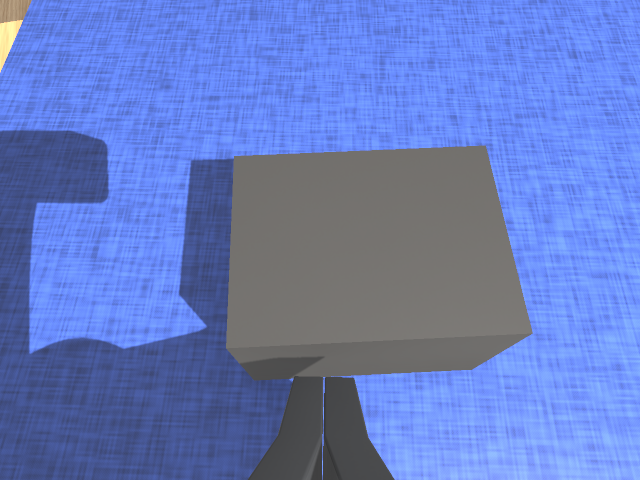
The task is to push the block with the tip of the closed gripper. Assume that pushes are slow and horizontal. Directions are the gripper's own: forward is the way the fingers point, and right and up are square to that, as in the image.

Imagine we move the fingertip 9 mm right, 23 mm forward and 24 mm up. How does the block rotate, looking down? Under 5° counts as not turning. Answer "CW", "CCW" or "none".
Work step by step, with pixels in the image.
The push goes from [323, 412] to [354, 296].
In the image, it goes mostly up.
The center of mass is at [362, 271]. Projected to the push's height, it's at [366, 252].
The push's line passes through the center of mass.
Pushing up, through the center of mass, slides it with almost no turn.
Answer: none

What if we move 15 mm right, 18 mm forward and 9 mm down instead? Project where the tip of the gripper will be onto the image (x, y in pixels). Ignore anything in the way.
[372, 399]

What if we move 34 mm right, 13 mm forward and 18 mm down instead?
[433, 435]
